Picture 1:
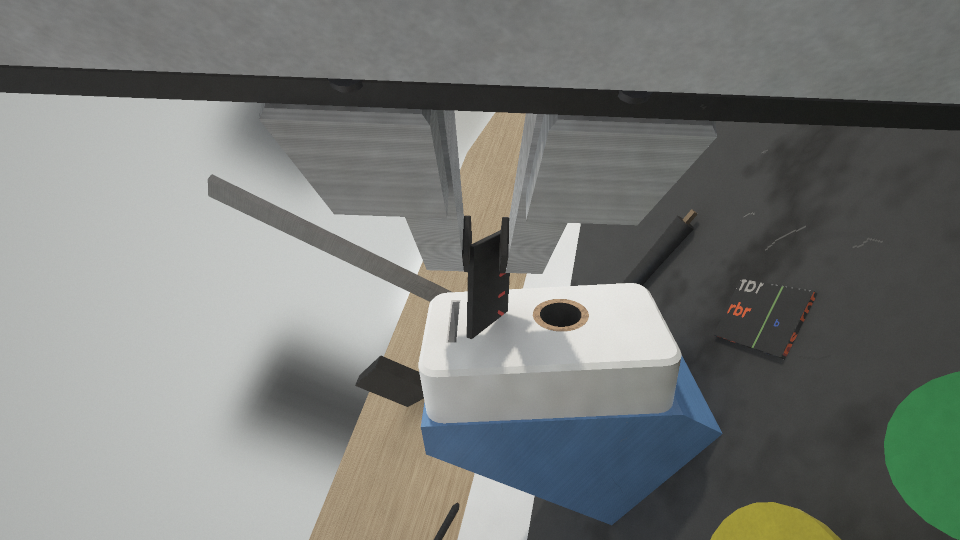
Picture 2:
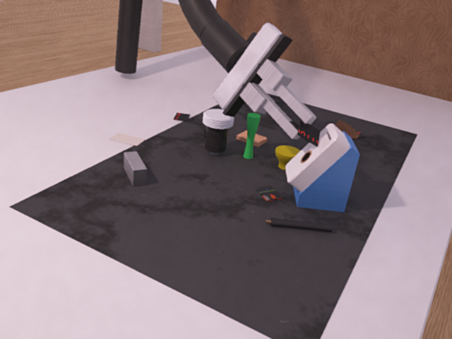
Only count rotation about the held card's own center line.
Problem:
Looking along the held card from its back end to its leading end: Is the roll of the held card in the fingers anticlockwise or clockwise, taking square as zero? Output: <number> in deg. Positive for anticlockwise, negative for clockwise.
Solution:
-31
